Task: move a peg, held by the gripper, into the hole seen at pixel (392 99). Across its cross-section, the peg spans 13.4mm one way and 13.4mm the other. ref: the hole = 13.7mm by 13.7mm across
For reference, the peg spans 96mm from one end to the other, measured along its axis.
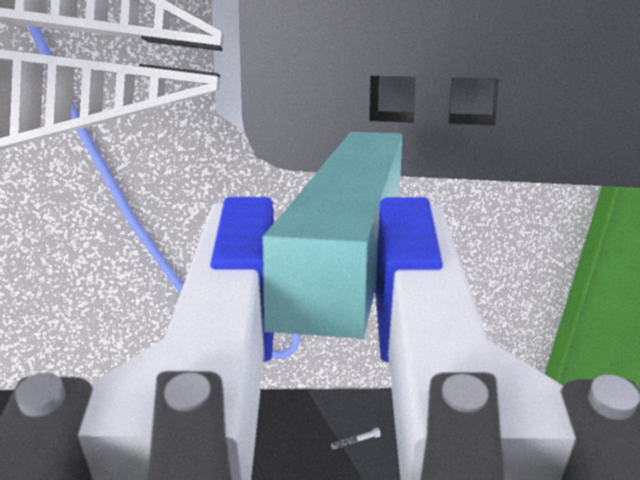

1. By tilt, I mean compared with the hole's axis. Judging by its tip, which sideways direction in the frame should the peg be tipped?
Right
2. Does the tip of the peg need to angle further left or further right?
Further right
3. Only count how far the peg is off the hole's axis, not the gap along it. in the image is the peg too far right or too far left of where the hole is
too far left
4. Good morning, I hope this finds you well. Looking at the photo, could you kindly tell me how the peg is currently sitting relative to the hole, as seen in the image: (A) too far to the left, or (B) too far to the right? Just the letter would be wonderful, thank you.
A
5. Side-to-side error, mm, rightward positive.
-0.8 mm
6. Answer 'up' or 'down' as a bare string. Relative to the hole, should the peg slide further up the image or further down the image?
up
